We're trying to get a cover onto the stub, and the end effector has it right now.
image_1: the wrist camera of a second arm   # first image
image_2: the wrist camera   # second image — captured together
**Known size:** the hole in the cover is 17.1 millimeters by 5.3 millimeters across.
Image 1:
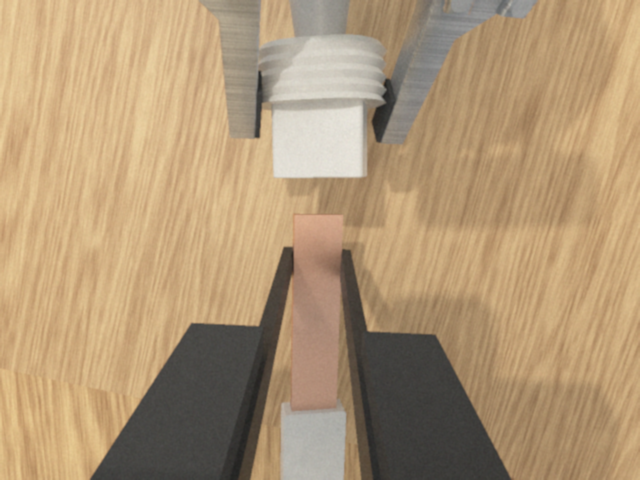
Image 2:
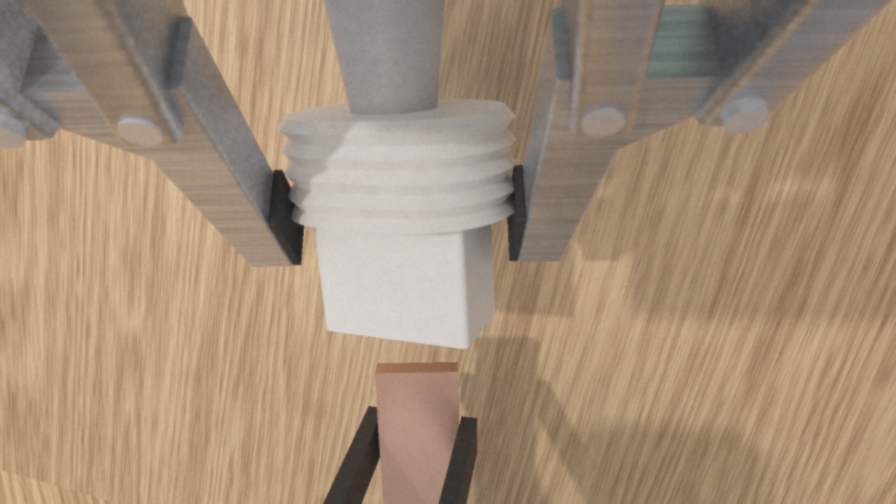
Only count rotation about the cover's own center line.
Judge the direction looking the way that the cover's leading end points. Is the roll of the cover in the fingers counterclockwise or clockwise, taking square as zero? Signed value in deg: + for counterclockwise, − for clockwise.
-21.8
